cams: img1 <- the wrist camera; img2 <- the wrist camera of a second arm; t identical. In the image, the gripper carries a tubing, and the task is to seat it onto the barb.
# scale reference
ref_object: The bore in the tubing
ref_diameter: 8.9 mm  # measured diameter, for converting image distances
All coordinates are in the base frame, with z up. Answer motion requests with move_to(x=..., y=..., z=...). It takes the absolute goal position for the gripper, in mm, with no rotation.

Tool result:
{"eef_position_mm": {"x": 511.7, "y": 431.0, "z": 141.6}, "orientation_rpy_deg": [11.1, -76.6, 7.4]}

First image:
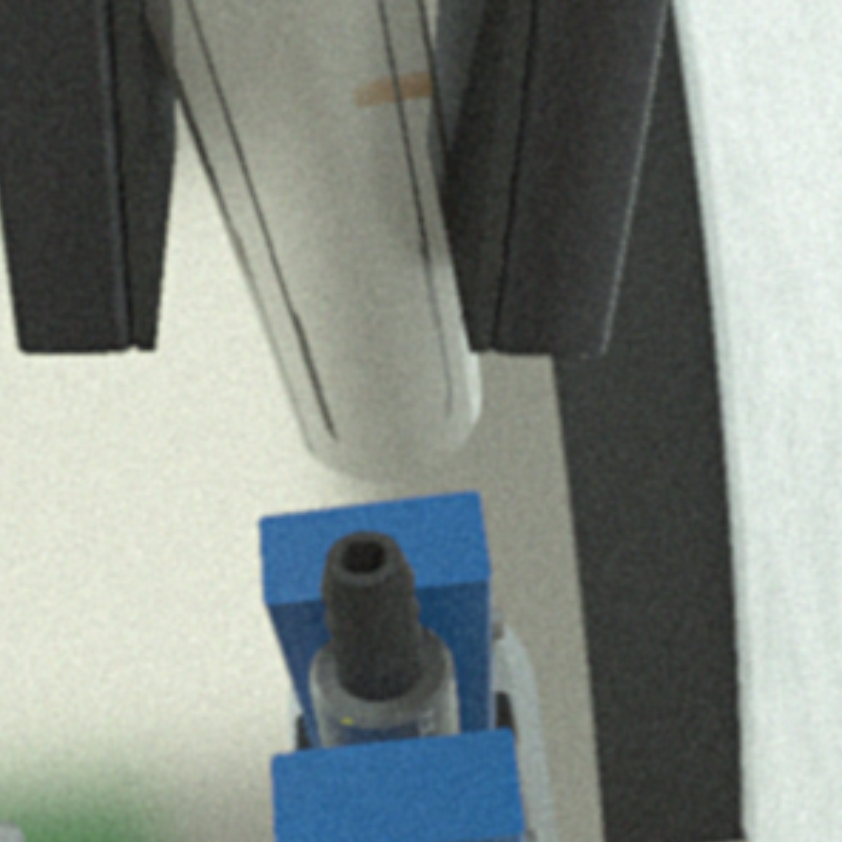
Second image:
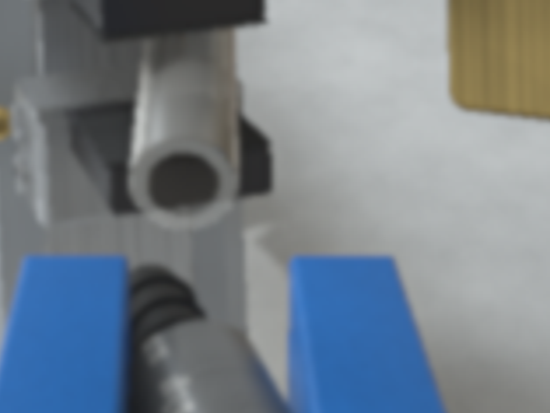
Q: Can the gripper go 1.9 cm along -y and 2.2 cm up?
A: move_to(x=511.7, y=412.0, z=163.6)
